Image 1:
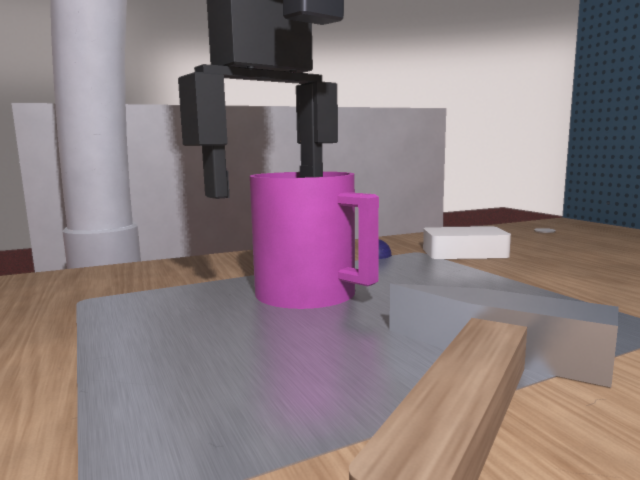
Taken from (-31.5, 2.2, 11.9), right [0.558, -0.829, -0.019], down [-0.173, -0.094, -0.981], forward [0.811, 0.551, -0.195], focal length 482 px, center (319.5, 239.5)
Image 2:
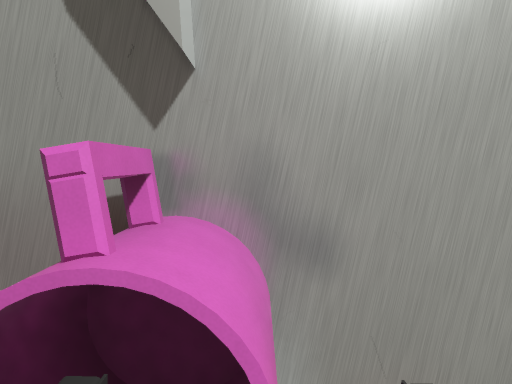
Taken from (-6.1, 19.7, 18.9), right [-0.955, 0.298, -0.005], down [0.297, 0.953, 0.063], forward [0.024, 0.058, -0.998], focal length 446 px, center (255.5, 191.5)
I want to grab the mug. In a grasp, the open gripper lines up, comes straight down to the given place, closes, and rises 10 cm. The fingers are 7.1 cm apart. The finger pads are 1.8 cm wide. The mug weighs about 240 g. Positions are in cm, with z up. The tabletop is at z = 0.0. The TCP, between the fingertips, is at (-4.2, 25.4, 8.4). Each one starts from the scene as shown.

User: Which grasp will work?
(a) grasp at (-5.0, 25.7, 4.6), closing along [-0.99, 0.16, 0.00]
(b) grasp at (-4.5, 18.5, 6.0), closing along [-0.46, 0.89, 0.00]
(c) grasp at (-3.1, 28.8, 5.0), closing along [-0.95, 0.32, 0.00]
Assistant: (a)

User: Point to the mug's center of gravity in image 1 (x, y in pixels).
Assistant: (309, 244)

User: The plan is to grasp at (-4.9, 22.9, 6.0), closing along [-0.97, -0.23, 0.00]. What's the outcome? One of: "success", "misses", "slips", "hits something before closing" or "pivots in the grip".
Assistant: success

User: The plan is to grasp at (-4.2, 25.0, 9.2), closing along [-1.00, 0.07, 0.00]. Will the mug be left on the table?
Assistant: No

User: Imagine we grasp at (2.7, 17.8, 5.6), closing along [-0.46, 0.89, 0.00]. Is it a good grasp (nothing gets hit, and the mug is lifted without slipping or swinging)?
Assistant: No.
